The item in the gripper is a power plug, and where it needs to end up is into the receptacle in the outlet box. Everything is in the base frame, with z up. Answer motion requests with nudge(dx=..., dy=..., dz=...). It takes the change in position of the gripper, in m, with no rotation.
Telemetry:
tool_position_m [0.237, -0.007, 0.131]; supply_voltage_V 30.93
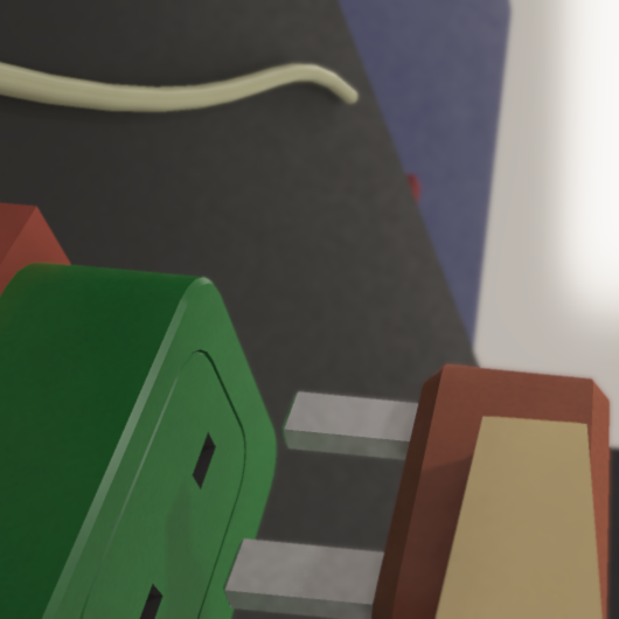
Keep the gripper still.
nudge(dx=0.000, dy=0.000, dz=0.000)
